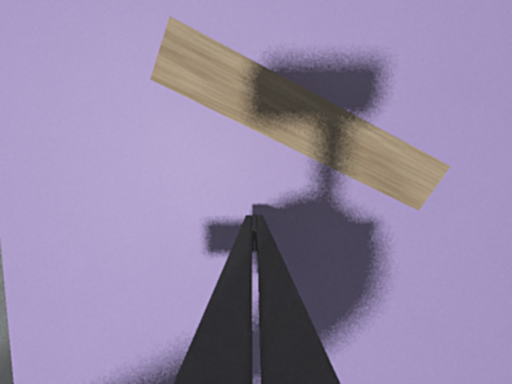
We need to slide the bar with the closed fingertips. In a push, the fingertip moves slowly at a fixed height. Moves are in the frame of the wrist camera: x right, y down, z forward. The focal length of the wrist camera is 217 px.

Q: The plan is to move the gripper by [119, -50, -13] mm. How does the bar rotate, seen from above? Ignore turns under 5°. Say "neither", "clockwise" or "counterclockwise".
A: counterclockwise

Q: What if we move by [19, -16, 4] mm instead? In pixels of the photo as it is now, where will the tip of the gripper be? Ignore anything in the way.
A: [285, 198]

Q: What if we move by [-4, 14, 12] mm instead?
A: [248, 243]

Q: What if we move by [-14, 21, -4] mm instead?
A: [230, 261]

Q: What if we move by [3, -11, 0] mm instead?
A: [258, 206]
